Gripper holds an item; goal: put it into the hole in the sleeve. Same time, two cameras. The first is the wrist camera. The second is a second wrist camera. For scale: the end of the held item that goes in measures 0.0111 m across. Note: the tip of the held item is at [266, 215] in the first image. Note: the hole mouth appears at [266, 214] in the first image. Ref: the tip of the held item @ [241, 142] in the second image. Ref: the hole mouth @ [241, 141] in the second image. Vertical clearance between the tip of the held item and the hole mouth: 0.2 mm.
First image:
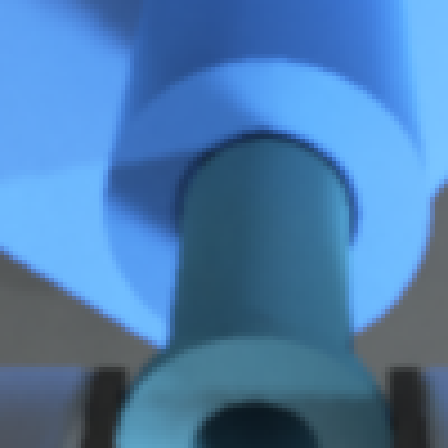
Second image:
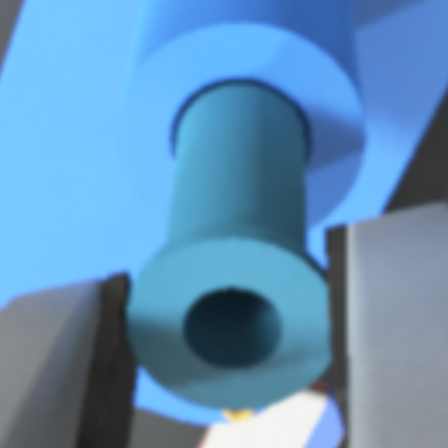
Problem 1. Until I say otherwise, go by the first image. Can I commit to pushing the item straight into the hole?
Yes. It's lined up and straight, so guide it straight in.
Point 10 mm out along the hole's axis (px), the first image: [262, 287]
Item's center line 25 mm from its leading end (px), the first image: [256, 420]
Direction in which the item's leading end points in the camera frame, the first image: [0.00, -0.56, 0.83]
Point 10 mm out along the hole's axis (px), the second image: [238, 197]
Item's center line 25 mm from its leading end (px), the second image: [234, 300]
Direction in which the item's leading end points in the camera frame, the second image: [0.00, -0.56, 0.83]
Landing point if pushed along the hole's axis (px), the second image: [241, 141]
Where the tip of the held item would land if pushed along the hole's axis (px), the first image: [266, 214]
